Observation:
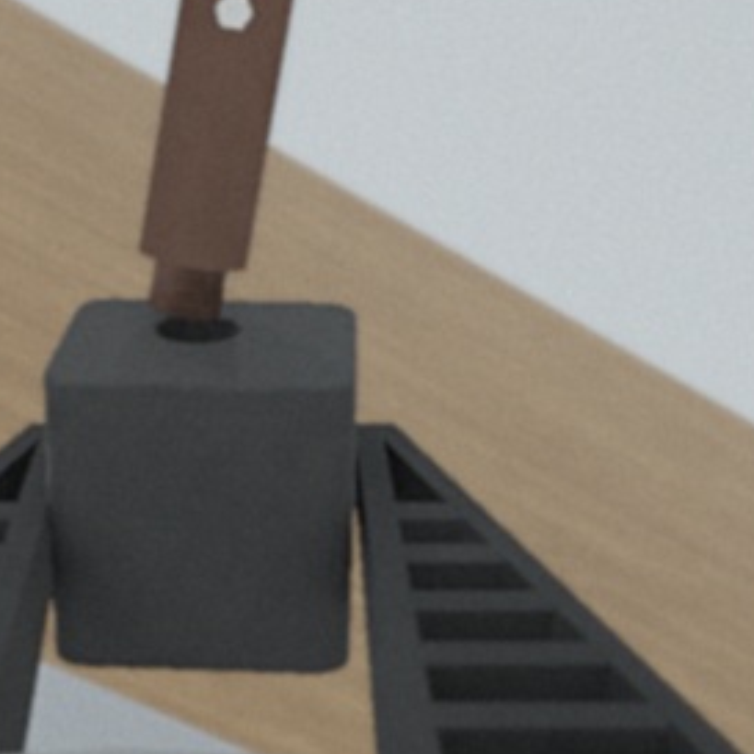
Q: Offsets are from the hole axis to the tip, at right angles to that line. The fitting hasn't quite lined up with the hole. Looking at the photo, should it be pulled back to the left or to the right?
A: It should be pulled back to the right.

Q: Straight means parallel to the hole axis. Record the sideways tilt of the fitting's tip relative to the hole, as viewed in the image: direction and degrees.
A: Left, 10°

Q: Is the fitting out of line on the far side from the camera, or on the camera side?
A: On the far side from the camera, 1.9 mm.

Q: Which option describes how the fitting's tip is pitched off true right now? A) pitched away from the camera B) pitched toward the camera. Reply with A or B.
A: B

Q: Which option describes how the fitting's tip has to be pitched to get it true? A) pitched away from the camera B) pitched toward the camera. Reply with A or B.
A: A

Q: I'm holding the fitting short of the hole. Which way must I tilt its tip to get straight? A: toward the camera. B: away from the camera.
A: B
